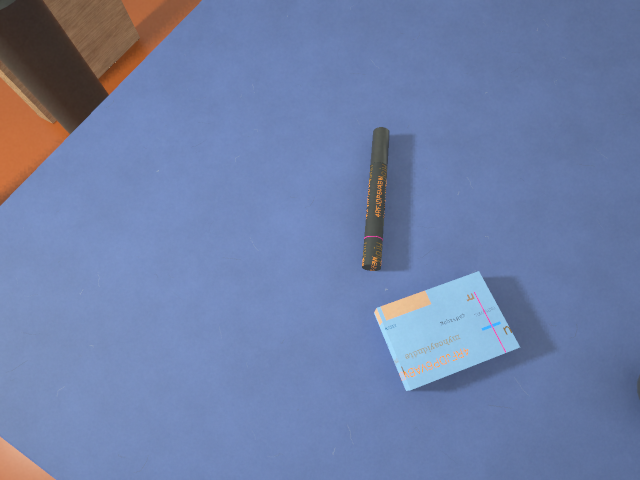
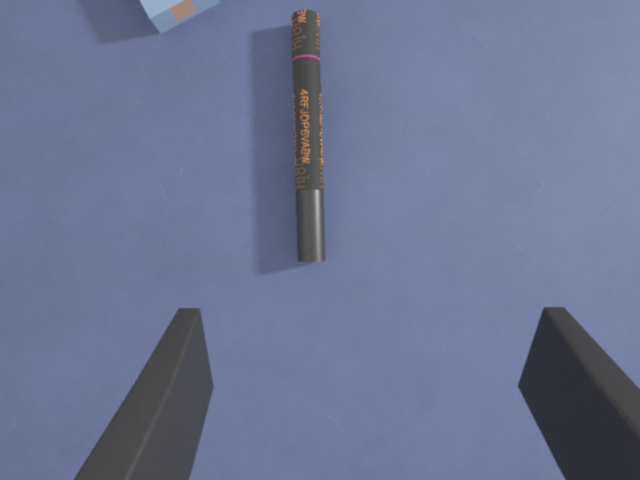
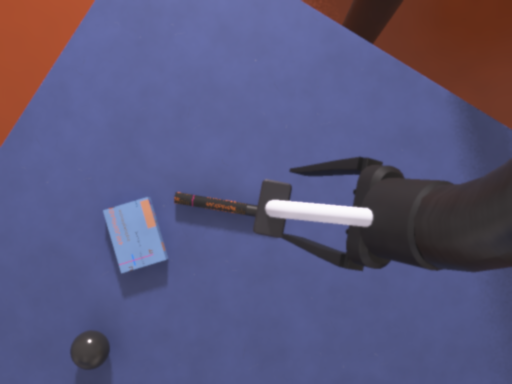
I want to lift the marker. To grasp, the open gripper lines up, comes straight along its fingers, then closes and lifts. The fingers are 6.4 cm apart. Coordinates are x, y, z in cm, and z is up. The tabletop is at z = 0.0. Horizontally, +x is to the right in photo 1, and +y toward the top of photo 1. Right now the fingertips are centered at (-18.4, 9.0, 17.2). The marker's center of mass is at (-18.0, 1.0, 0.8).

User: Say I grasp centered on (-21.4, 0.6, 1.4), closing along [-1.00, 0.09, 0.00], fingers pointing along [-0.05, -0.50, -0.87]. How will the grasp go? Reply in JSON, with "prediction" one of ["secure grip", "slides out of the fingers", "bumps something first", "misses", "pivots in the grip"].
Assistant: {"prediction": "bumps something first"}
